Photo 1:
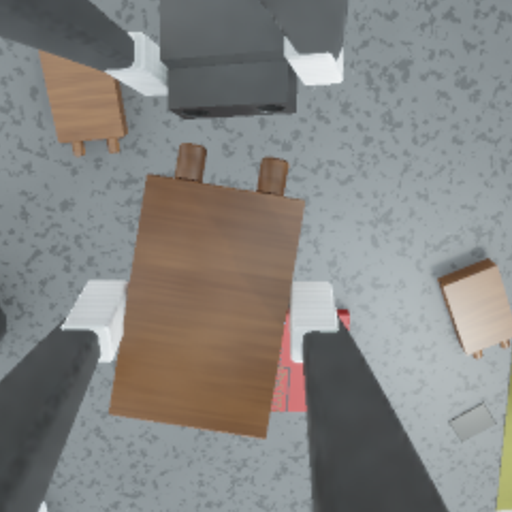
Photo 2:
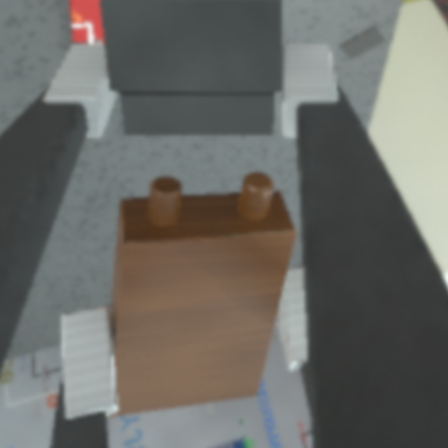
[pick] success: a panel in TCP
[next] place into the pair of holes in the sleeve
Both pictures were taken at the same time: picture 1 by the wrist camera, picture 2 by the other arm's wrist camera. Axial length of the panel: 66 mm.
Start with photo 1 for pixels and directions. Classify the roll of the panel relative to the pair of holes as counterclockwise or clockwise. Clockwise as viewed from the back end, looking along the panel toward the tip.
Clockwise
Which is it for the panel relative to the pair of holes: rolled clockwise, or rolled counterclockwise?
Clockwise
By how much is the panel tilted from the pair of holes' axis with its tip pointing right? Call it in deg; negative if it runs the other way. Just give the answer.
9
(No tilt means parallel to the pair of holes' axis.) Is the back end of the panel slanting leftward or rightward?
It slants leftward.
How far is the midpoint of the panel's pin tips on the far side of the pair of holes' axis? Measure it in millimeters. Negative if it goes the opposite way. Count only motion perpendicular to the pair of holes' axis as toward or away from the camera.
-6.5
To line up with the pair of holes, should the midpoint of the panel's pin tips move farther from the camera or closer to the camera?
Farther
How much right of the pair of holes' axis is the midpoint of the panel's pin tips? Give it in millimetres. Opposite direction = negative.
0.6
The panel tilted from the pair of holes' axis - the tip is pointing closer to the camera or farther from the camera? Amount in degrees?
3 degrees closer
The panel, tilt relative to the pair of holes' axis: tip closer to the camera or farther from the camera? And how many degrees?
3 degrees closer
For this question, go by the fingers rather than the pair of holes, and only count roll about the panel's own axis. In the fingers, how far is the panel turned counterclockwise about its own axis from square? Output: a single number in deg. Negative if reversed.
0
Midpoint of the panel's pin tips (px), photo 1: (234, 152)
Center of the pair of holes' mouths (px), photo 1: (232, 111)
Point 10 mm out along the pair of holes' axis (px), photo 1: (232, 150)
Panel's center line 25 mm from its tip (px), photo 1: (218, 254)
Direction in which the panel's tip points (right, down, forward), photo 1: [0.16, -0.99, -0.02]
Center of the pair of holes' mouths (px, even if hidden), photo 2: (201, 120)
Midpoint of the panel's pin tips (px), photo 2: (213, 182)
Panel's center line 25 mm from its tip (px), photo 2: (199, 266)
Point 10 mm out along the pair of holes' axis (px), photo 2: (203, 158)
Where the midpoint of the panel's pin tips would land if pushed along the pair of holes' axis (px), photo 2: (211, 137)
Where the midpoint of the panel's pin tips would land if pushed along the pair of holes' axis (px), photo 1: (235, 104)
